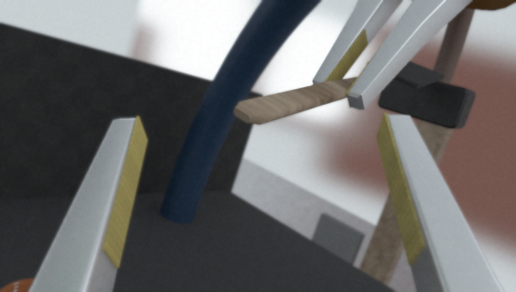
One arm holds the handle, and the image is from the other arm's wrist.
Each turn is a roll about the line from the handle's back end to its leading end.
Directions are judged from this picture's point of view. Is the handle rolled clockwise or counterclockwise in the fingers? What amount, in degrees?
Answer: 9° clockwise
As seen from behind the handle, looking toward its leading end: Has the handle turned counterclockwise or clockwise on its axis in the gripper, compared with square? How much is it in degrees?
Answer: 9° counterclockwise
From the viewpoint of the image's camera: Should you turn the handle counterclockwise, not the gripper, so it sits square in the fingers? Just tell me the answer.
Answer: yes
